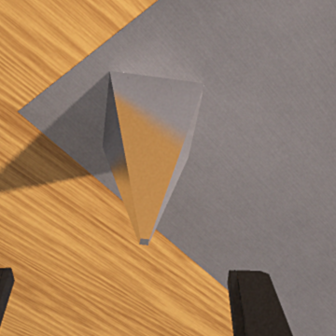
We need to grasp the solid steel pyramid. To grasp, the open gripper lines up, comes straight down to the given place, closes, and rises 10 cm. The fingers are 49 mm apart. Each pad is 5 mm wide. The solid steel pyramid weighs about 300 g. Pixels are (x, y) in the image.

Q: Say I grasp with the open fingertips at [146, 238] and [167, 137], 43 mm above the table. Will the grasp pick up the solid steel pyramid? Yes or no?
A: Yes
